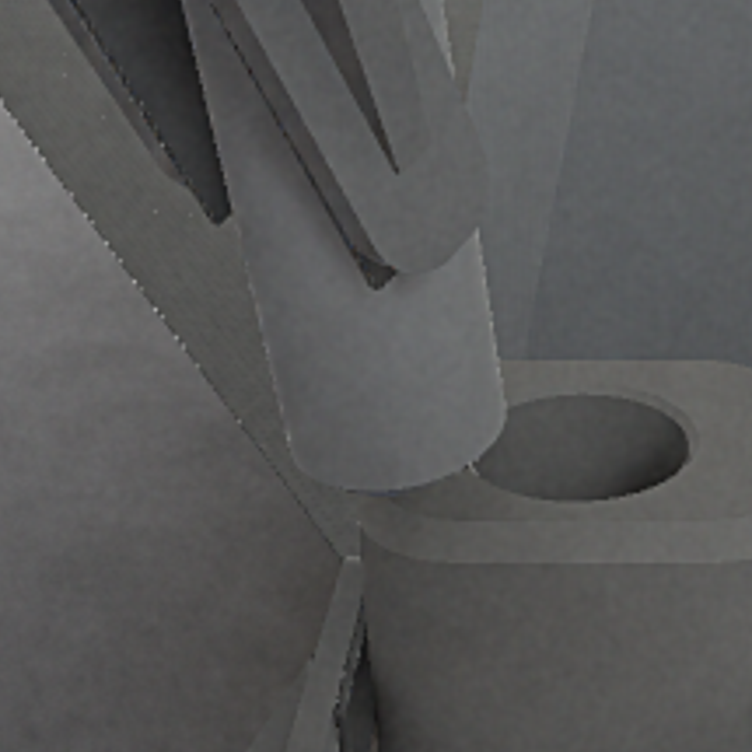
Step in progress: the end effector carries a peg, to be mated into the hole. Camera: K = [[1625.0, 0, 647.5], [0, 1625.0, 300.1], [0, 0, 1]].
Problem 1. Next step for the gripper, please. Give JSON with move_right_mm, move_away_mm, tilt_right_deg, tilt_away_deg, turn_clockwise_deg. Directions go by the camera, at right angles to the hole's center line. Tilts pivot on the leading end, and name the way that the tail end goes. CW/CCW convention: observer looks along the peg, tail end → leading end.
{"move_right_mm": 13.7, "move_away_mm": 8.0, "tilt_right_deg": 5, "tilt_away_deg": 5, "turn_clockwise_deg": 0}
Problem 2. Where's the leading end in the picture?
x=402, y=447
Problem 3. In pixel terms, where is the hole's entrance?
x=579, y=438
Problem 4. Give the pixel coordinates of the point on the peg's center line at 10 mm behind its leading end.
x=380, y=334
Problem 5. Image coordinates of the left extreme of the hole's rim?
x=468, y=444
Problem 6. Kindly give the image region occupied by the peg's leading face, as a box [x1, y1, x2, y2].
[322, 401, 482, 496]
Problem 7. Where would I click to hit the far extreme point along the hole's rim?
x=571, y=387
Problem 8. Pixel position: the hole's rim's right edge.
x=688, y=432
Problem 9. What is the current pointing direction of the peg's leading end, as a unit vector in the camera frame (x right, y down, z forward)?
[0.08, 0.86, 0.51]
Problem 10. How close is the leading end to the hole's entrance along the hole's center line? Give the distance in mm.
4.6 mm
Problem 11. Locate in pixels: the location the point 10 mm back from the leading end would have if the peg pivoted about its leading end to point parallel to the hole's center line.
x=393, y=327
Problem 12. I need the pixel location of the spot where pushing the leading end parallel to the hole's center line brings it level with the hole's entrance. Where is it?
x=406, y=499
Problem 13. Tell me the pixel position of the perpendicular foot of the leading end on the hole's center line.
x=577, y=388
